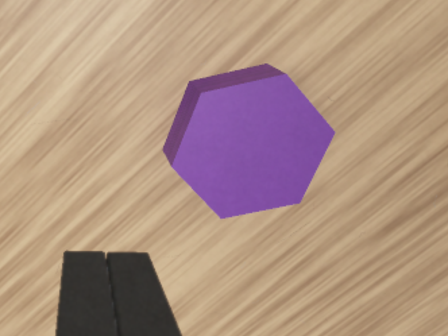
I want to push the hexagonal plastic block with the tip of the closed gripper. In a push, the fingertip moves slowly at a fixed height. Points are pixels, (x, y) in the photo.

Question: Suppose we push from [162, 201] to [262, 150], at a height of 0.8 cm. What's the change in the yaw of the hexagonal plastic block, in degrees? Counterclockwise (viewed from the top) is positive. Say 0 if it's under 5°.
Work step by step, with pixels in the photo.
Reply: In the photo, it goes mostly right.
The center of mass is at [243, 141].
The push's line passes below the center of mass.
Pushing right, below the center of mass, turns it counterclockwise.
Answer: 31
